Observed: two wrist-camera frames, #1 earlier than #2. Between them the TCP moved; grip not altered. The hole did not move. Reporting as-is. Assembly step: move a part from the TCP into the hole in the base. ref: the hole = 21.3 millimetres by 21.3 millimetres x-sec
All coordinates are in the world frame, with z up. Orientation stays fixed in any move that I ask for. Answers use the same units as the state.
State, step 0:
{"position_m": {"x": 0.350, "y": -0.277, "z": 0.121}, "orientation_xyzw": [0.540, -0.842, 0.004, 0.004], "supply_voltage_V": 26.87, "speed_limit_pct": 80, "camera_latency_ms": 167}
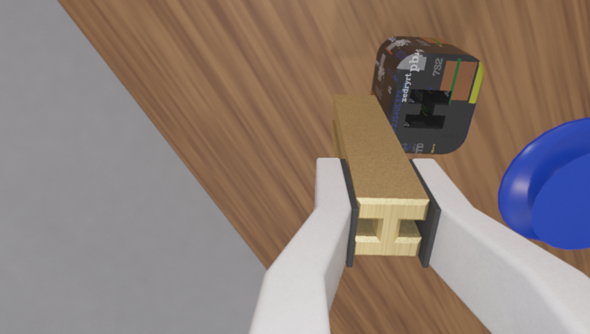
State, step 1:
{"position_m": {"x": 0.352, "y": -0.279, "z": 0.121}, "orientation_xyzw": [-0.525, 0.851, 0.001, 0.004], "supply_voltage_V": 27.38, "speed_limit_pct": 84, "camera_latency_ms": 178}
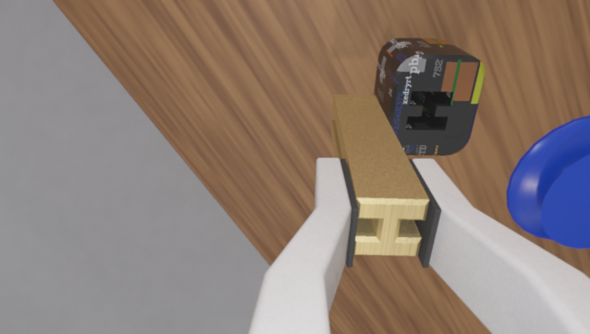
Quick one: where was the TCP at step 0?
{"x": 0.350, "y": -0.277, "z": 0.121}
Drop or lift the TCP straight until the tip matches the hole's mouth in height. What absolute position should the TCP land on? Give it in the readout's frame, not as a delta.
{"x": 0.352, "y": -0.279, "z": 0.117}
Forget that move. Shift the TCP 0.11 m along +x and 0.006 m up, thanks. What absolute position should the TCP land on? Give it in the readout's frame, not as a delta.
{"x": 0.462, "y": -0.279, "z": 0.127}
